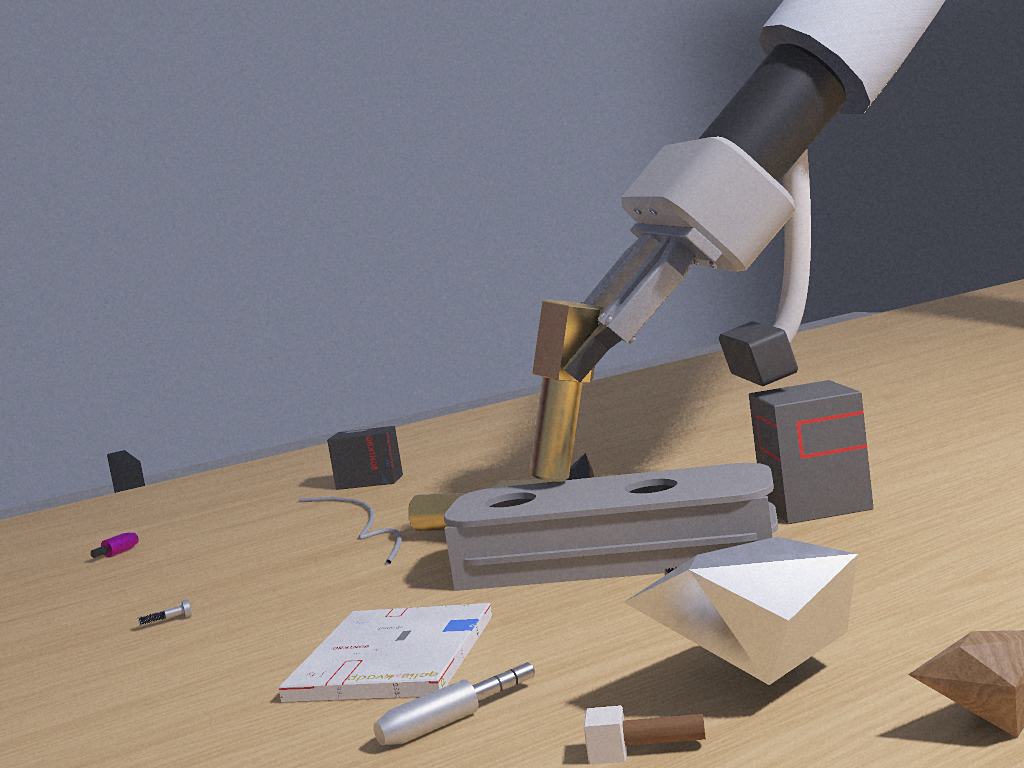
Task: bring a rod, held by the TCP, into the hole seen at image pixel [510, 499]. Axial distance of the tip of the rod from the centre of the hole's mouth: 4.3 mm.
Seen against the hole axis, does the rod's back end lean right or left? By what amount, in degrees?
16 degrees right

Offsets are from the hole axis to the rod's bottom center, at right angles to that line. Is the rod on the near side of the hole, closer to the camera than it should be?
No

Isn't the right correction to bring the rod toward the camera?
Yes
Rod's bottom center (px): (548, 477)
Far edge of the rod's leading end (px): (547, 473)
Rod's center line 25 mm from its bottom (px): (555, 432)
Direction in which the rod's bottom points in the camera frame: [-0.13, 0.98, 0.13]
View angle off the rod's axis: 78 degrees
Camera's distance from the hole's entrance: 61.0 cm
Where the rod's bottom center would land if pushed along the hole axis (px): (549, 485)
